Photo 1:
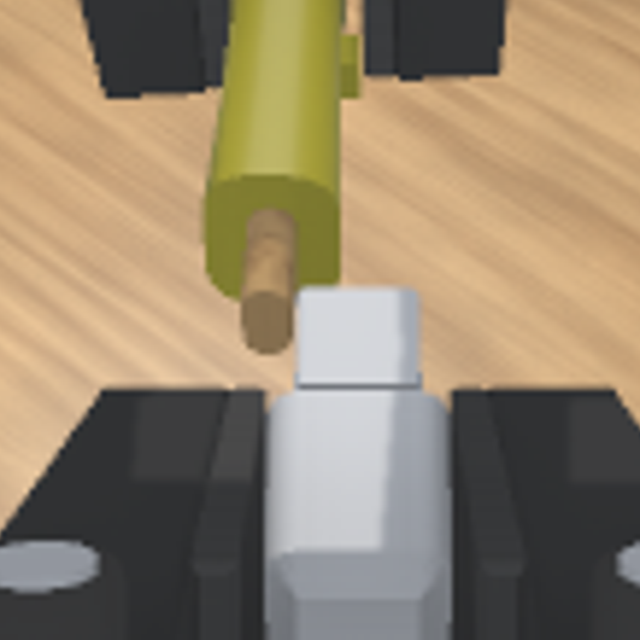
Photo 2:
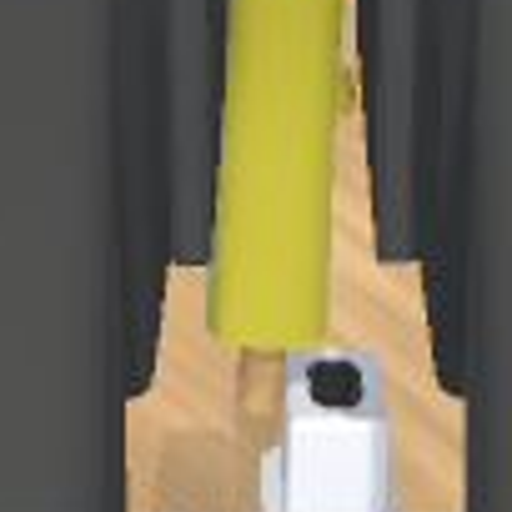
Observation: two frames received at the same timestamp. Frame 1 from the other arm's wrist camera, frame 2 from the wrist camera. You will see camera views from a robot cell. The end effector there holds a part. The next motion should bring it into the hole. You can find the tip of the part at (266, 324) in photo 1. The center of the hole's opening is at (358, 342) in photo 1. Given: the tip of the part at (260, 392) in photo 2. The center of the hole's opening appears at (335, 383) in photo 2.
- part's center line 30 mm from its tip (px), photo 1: (289, 23)

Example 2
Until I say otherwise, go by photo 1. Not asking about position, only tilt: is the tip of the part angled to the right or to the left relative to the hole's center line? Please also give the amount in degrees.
left, 2°

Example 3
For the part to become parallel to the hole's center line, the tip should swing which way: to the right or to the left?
right

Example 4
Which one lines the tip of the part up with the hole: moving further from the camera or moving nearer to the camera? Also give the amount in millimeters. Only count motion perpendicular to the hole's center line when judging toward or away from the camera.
further, 1.3 mm
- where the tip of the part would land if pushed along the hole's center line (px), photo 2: (260, 394)
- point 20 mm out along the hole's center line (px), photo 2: (346, 143)
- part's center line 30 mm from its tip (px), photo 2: (283, 19)

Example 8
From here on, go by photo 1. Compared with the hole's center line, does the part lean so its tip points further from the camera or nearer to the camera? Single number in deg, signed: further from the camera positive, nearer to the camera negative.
0

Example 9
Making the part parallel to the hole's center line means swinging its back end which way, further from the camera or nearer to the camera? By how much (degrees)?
0°
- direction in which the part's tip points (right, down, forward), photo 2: [-0.06, 0.94, 0.32]
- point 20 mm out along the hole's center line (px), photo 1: (358, 133)
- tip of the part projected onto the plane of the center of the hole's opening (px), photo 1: (266, 326)

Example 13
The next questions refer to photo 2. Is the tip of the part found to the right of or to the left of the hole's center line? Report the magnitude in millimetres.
left, 5.6 mm

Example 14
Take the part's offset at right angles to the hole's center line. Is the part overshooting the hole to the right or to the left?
left
